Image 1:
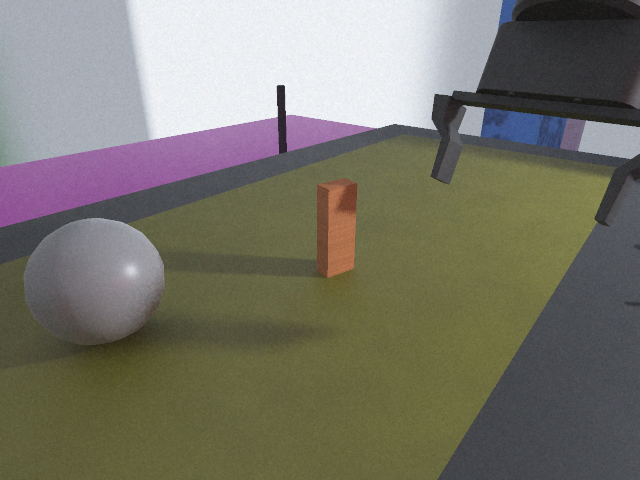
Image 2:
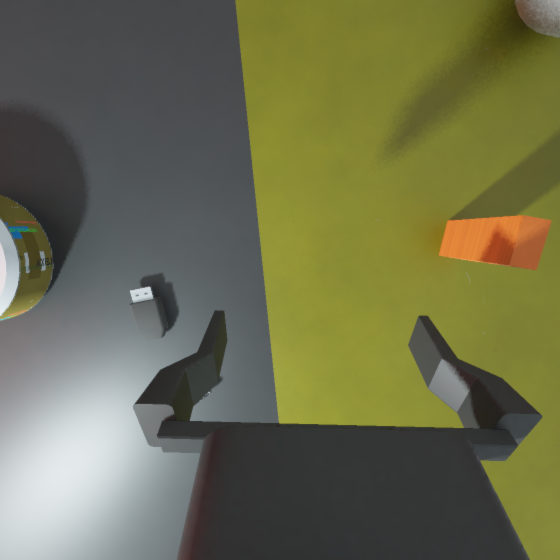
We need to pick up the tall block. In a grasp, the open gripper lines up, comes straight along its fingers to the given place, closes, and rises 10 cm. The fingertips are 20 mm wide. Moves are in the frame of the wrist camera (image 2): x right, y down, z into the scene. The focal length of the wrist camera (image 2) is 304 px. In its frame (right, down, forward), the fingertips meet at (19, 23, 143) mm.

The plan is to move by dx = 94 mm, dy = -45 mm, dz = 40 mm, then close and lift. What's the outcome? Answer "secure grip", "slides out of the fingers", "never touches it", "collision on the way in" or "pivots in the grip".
secure grip
